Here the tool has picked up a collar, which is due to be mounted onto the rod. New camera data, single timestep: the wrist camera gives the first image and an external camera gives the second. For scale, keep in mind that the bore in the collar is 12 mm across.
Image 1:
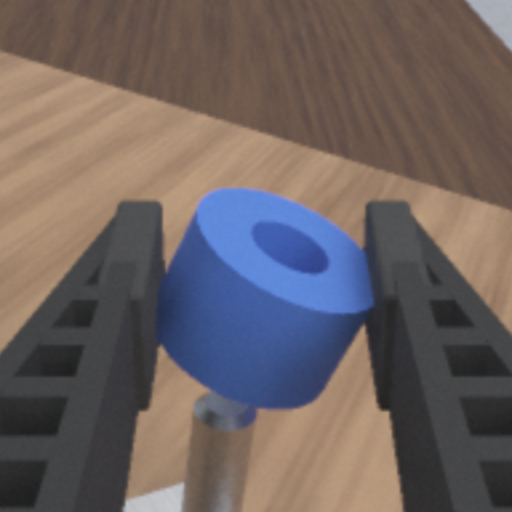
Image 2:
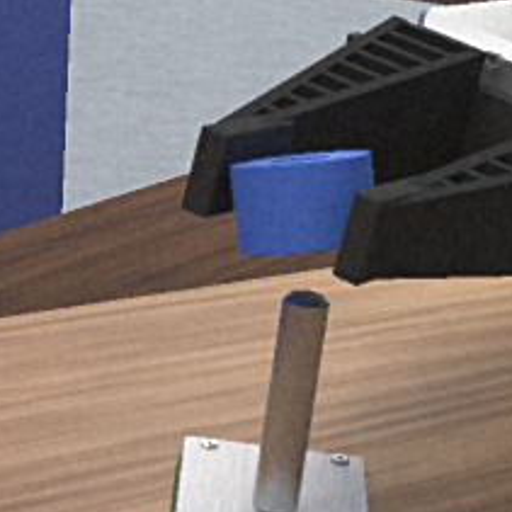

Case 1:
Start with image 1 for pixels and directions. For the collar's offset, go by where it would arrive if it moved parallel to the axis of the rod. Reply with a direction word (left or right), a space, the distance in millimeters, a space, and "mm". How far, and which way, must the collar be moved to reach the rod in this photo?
left 0.6 mm
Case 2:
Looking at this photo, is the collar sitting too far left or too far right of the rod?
It's sitting too far right.
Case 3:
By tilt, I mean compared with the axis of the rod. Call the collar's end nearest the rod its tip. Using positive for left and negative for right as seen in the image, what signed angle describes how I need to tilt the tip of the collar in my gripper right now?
-17°
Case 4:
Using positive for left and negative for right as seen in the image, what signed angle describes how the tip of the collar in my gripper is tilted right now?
17°
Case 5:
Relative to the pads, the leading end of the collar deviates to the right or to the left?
left
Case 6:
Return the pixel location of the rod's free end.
(226, 401)
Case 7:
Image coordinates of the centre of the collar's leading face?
(239, 342)
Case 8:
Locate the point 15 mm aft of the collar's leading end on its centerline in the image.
(282, 262)
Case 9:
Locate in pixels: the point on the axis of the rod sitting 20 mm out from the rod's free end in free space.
(242, 289)
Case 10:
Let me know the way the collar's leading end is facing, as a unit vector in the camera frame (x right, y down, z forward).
[-0.41, 0.81, 0.41]
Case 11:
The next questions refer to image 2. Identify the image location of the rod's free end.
(307, 294)
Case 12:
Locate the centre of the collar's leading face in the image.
(309, 245)
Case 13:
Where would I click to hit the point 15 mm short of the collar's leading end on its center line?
(301, 172)
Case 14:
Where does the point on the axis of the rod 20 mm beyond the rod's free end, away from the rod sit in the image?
(321, 200)
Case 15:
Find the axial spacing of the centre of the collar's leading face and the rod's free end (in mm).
10.3 mm
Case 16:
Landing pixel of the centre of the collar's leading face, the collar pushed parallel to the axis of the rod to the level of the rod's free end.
(302, 294)
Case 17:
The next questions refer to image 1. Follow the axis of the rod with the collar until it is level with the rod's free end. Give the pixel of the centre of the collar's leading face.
(231, 398)
